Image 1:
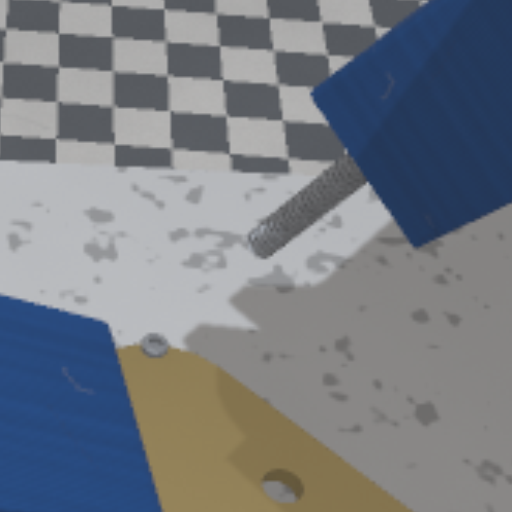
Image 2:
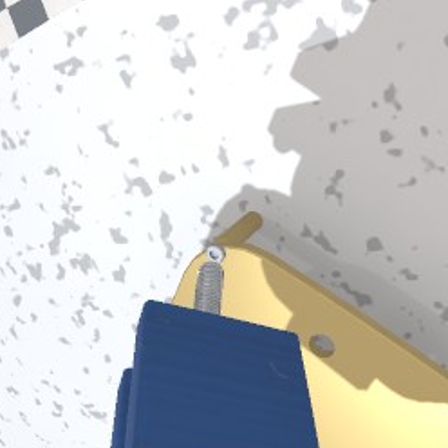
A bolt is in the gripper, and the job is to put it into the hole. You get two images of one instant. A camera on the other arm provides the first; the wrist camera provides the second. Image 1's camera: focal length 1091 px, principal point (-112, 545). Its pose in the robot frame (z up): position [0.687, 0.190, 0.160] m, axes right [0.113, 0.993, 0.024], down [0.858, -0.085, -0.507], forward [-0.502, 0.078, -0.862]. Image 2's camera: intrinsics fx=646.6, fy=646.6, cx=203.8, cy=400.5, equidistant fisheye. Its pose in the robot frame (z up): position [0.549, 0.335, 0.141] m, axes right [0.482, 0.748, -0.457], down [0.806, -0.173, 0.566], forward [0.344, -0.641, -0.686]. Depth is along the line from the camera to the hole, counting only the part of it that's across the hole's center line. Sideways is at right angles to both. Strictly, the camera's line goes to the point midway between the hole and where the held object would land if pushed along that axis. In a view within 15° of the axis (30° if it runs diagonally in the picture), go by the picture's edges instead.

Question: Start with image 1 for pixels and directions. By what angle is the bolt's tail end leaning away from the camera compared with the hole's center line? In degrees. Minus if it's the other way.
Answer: -2

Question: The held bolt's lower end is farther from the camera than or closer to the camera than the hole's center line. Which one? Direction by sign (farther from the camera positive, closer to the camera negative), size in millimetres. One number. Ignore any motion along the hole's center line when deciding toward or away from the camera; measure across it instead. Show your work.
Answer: Image 1: tip at (258, 245), hole at (282, 486)
Image 2: tip at (211, 271), hole at (321, 346)
Let g be the gap along the axis, d the offset away from image 1's camera, and s the offset to the right in image 1
s ≈ -19.3 mm
In image 1 it looks 30.0 mm out along the axis: 0.63 g + 0.77 d + 0.07 s = 30.0
In image 2 it looks -0.9 mm out along the axis: 0.6 g - 0.77 d - 0.24 s = -0.9
Solving: g = 21.0 mm, d = 23.5 mm
Final answer: 23.5

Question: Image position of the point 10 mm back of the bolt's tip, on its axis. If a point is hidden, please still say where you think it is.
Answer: (304, 209)

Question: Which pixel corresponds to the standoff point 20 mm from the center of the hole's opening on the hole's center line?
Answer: (331, 406)

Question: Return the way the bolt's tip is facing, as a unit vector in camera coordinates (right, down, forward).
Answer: [-0.35, 0.27, 0.90]

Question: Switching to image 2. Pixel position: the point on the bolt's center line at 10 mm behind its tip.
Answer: (207, 300)

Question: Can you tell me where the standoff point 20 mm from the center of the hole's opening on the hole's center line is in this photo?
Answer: (290, 395)

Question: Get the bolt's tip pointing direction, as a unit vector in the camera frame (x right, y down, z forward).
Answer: [0.07, -0.68, 0.73]

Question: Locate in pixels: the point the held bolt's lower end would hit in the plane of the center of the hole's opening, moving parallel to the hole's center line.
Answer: (254, 231)

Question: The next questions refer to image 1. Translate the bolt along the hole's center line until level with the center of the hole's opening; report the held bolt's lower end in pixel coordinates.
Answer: (219, 337)

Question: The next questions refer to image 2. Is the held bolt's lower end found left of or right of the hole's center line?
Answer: Left

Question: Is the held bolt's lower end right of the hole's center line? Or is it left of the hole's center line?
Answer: Left

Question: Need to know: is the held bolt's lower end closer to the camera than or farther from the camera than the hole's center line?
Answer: Closer
